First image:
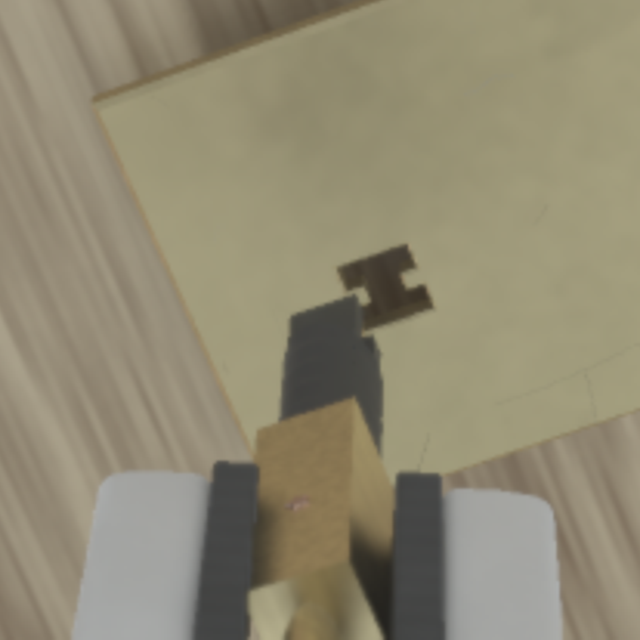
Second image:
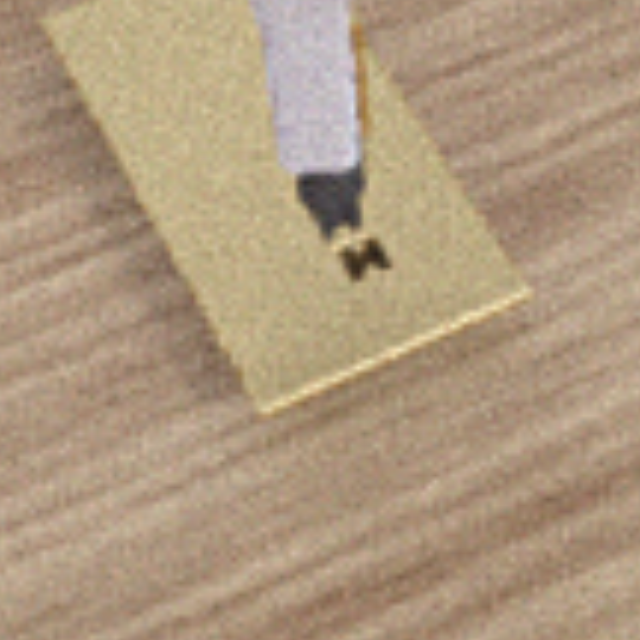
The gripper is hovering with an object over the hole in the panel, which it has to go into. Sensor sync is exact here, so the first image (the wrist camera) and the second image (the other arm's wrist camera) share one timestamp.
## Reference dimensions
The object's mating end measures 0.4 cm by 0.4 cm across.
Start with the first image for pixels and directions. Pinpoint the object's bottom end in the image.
(335, 332)

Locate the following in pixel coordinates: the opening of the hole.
(385, 289)

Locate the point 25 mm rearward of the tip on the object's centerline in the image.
(323, 578)

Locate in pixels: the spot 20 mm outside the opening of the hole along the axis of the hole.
(381, 464)

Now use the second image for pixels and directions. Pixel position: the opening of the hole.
(364, 257)

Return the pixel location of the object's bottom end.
(335, 221)

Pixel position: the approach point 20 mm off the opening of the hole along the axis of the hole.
(352, 132)

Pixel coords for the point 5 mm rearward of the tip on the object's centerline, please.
(332, 190)

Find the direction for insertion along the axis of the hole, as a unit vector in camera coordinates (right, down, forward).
[0.00, 0.51, 0.86]

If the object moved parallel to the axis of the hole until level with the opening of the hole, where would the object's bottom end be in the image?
(341, 281)

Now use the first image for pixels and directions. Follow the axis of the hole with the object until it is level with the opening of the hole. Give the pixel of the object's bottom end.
(339, 251)

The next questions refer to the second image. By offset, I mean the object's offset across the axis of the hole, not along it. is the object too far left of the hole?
yes

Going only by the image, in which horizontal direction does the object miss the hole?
Leftward

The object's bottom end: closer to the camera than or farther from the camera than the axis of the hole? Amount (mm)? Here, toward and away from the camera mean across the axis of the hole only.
Closer, 3 mm

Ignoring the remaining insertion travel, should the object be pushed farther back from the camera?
Yes.

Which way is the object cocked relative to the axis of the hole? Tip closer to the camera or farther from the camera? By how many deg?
0°

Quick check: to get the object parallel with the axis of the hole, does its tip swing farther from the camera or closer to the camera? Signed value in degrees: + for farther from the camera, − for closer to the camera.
0

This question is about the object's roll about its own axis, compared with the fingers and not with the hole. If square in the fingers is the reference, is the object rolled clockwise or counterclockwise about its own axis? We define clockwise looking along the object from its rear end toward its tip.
Counterclockwise
